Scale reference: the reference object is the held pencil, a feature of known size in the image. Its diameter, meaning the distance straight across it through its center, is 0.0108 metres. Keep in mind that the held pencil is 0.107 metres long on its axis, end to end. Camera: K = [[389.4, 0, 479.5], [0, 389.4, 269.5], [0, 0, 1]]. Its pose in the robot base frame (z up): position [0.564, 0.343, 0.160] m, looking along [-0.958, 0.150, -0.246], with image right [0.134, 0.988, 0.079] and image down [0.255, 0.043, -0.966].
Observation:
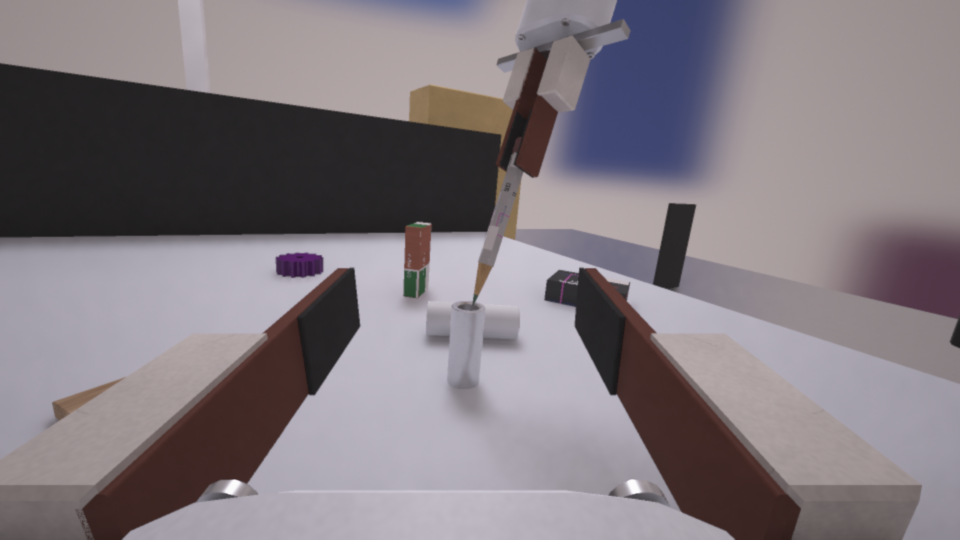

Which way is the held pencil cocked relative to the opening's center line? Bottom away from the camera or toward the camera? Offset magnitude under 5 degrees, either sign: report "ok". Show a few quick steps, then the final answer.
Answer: If it were straight, the held pencil would be seen about 71° from end-on
It's seen about 88° from end-on
Its back end leans 88 - 71 = 17° away from the camera, so its bottom points toward the camera
Final answer: Toward
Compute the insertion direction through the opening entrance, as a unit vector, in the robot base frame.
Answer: [0.00, 0.00, -1.00]
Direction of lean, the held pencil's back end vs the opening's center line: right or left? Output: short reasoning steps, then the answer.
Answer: Bottom at (473, 304)
50 mm back along its center line: (497, 226)
If it were straight, that would be at (479, 222)
The difference has a component of 19.1 px right
At about 1.68 px/mm, that's 19.1 / 1.68 = 11.4 mm
Its back end leans asin(11.4 / 50) = 13° that way, so its bottom points left
Final answer: Right
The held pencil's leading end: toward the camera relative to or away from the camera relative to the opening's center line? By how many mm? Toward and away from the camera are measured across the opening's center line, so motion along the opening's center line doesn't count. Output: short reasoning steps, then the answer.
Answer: Bottom at (473, 304), opening at (468, 306)
Gap along the axis ≈ 3.4 mm
Pushed straight in, it lands at (472, 309)
Its miss has a component of 3.3 px toward the camera
Scale that way ≈ 0.55 px/mm
Offset = 3.3 / 0.55 = 6.0 mm
Final answer: Toward, 6.0 mm
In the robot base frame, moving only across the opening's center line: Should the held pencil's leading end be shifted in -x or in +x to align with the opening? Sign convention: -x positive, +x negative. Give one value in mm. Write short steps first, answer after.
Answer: Move right ≈ -2.6 mm, along [0.14, 0.99, 0.00]
Move away from the camera ≈ 6.0 mm, along [-0.99, 0.14, 0.00]
x: -2.6 × 0.14 + 6.0 × -0.99 = -6.3 mm
Final answer: 6.3
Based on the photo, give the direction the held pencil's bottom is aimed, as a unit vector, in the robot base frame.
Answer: [0.26, -0.27, -0.93]
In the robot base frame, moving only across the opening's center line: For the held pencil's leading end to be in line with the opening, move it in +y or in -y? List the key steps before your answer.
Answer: Move right ≈ -2.6 mm, along [0.14, 0.99, 0.00]
Move away from the camera ≈ 6.0 mm, along [-0.99, 0.14, 0.00]
y: -2.6 × 0.99 + 6.0 × 0.14 = -1.7 mm
Final answer: -y
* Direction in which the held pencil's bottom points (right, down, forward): [-0.30, 0.95, -0.06]
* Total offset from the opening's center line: 6.5 mm
